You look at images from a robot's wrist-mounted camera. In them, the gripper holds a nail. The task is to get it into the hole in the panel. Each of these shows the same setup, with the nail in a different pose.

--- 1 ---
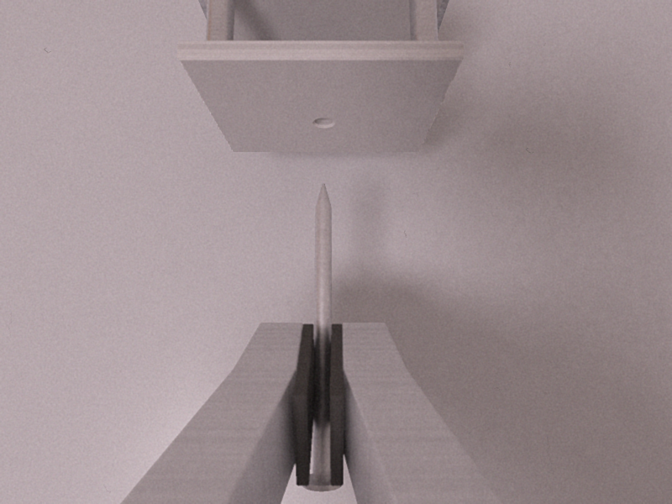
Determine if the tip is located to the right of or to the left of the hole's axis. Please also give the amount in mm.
0 mm

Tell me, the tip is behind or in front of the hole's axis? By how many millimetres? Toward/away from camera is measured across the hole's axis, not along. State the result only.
0 mm
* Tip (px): x=323, y=183

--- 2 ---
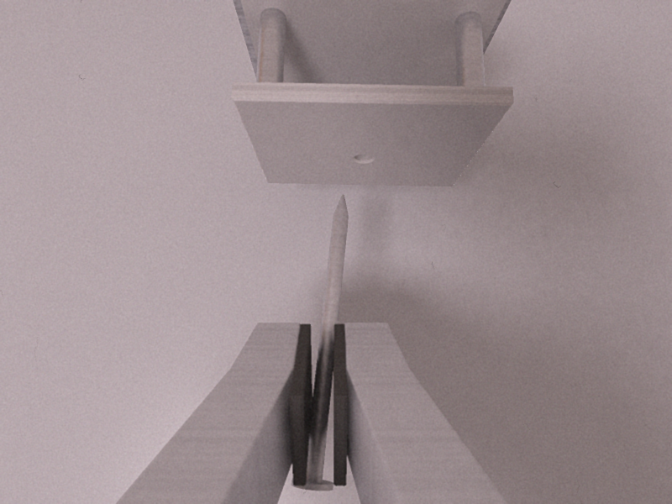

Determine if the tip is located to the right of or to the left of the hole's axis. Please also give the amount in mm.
Left, 5 mm

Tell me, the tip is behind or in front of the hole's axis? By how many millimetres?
Behind, 5 mm
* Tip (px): x=343, y=195

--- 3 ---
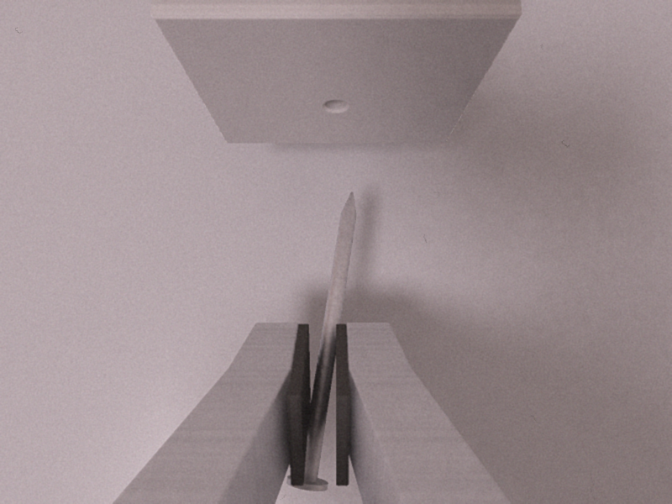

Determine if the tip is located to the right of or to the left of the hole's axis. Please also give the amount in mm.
Right, 3 mm

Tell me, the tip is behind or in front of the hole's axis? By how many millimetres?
Behind, 21 mm
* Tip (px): x=352, y=192

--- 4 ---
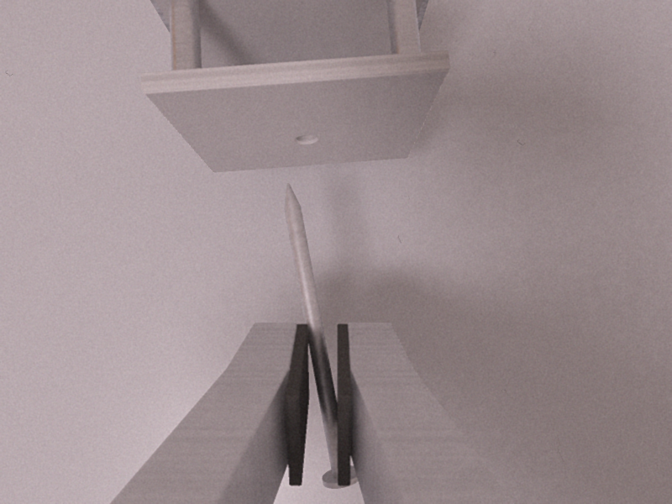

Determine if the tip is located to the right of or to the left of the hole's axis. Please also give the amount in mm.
Left, 4 mm

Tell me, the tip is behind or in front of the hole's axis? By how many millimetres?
Behind, 1 mm
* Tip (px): x=287, y=183
